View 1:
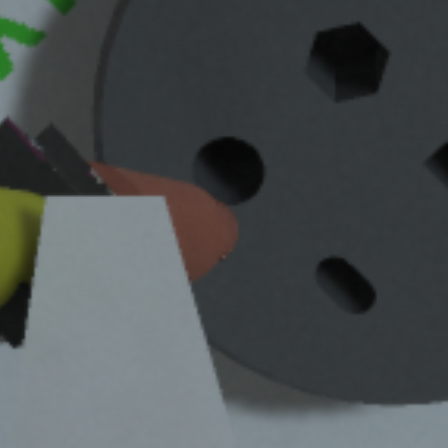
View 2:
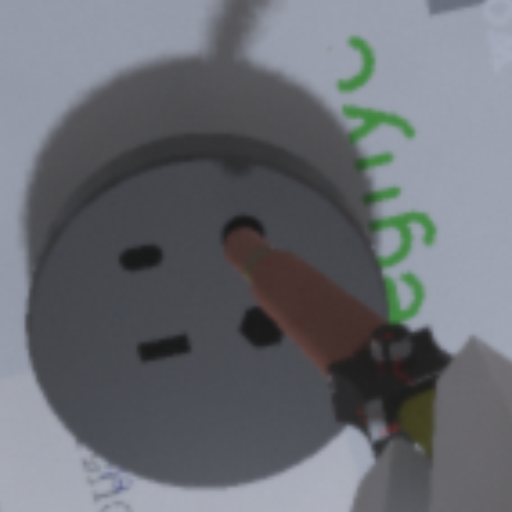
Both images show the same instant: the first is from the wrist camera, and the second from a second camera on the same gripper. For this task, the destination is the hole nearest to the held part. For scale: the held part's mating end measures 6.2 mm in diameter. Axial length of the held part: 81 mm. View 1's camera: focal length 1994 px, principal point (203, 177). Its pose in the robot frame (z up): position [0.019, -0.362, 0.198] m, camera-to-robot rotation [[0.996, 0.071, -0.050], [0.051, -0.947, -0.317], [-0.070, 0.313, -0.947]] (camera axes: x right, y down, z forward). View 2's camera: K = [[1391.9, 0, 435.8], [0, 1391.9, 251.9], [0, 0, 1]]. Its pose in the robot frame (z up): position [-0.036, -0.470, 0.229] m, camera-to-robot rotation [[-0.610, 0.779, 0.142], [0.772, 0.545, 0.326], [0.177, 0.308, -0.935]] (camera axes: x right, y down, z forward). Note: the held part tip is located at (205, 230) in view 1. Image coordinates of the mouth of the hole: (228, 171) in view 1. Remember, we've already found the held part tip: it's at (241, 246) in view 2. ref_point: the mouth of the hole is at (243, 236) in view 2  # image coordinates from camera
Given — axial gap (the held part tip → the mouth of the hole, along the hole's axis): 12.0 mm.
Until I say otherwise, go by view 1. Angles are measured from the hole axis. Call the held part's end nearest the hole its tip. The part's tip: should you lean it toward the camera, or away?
toward
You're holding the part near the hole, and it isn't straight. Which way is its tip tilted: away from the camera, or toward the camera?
away
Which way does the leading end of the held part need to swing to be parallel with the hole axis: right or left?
Left
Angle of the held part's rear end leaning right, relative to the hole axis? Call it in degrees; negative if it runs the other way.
-11
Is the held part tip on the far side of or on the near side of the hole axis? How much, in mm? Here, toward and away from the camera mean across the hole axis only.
Far side, 2.1 mm
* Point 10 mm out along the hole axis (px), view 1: (221, 205)
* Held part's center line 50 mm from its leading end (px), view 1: (62, 240)
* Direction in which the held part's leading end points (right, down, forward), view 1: [0.19, 0.01, 0.98]
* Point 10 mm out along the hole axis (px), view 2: (246, 255)
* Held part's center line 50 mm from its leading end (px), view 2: (398, 387)
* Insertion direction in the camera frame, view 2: [-0.18, -0.31, 0.93]
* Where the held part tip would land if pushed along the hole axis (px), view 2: (238, 223)
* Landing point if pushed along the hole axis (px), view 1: (214, 189)
